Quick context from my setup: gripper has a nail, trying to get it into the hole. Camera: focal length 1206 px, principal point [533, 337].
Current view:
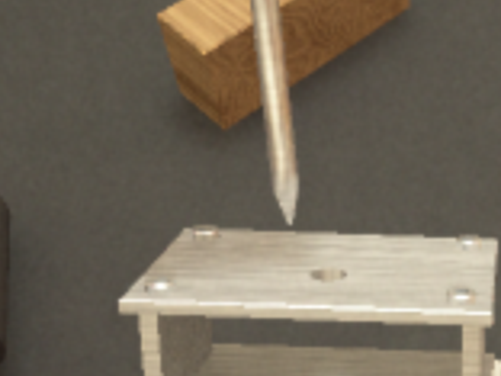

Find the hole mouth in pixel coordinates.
[328, 274]
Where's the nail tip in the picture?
[290, 223]
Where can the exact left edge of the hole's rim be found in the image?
[308, 274]
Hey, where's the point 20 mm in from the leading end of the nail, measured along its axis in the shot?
[277, 115]
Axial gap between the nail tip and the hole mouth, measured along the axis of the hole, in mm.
7.5 mm
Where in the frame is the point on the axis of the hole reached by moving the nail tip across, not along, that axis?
[327, 234]
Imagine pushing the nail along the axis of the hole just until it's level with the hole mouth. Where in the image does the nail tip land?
[291, 263]
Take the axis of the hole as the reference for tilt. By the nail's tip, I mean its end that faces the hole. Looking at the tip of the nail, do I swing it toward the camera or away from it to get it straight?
Toward
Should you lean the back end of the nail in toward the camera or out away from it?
away
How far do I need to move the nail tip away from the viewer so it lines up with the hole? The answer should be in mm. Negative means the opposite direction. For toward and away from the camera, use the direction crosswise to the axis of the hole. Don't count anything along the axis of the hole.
-6.9
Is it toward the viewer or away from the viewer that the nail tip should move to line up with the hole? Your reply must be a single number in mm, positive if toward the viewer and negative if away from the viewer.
6.9
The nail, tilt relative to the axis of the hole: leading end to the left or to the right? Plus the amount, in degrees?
right, 4°
